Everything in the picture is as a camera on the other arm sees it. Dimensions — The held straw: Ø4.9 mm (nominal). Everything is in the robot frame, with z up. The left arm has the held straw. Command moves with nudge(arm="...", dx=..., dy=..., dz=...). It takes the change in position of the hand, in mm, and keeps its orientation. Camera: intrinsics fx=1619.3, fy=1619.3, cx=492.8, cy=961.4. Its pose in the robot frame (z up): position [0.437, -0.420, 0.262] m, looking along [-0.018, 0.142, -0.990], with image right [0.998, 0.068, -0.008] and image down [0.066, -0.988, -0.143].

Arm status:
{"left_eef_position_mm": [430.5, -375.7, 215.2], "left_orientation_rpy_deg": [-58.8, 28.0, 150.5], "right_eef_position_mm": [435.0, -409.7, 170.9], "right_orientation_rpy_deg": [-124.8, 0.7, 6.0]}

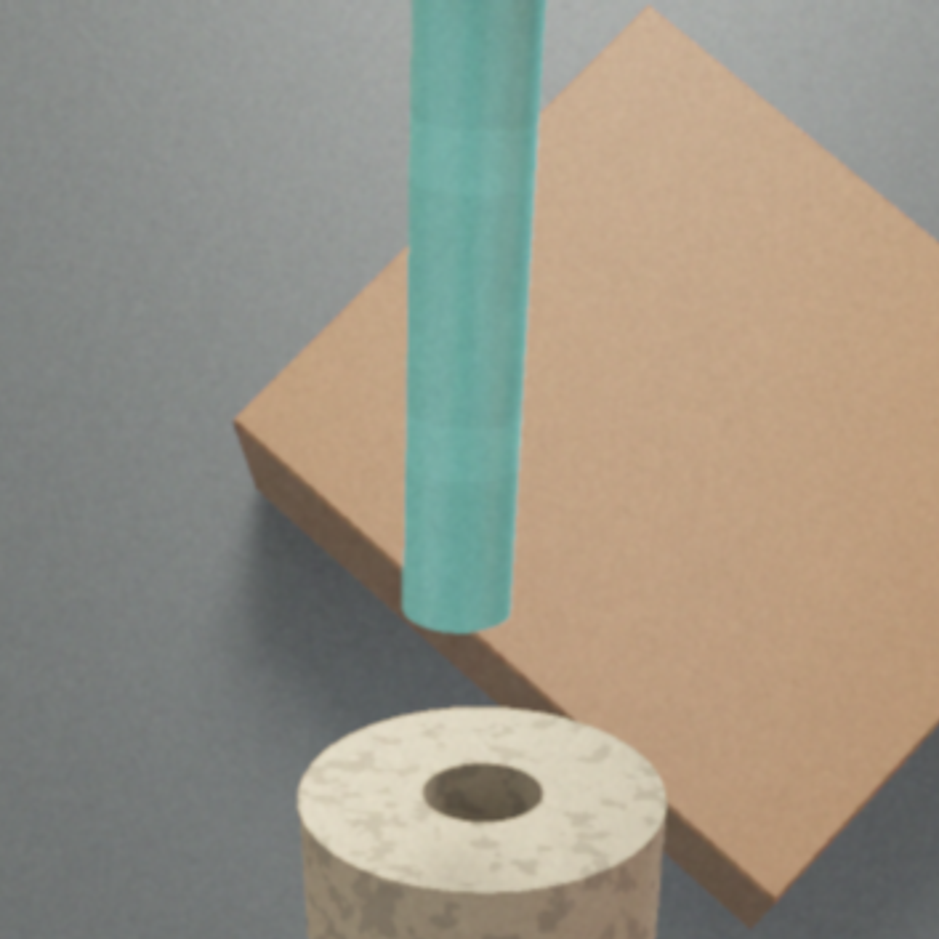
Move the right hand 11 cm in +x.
nudge(arm="right", dx=110.0, dy=0.0, dz=0.0)

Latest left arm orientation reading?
[-58.8, 28.0, 150.5]
